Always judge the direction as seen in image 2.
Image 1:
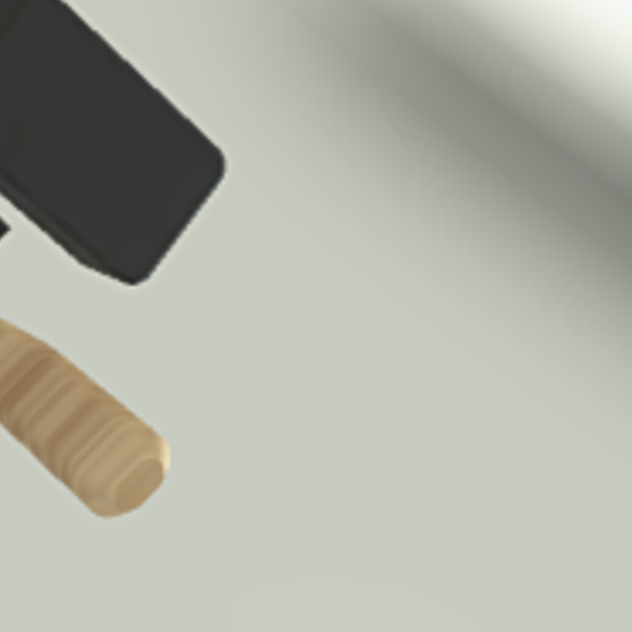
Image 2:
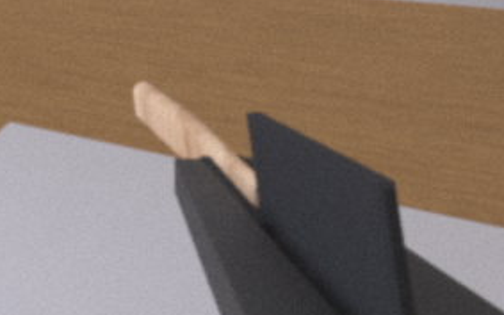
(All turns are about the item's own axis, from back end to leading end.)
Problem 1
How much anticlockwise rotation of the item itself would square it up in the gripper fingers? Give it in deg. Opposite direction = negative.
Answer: -4
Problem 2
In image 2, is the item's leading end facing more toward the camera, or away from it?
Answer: away
